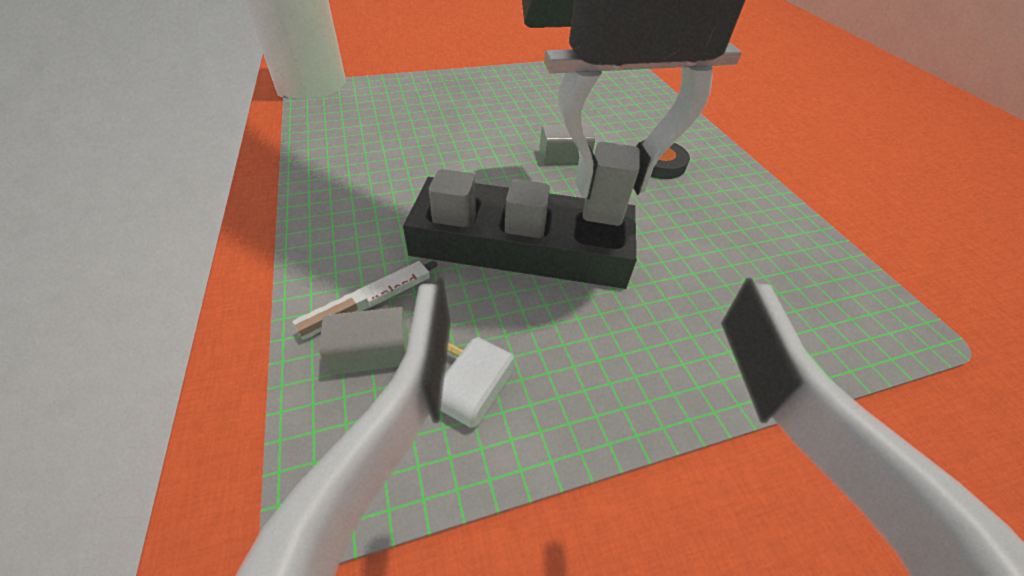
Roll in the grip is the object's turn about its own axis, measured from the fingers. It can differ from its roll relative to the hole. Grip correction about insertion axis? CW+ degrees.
-22°
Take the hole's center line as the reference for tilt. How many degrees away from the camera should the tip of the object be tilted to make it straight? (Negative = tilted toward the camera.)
-2°
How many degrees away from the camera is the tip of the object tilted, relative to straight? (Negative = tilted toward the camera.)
2°
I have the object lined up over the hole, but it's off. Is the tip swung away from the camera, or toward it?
Away from the camera.
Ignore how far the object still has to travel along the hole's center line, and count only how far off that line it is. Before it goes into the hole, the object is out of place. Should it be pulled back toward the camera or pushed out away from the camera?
Pulled back
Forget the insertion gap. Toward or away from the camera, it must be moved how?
Toward the camera
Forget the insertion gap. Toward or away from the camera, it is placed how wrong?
Too far away from the camera
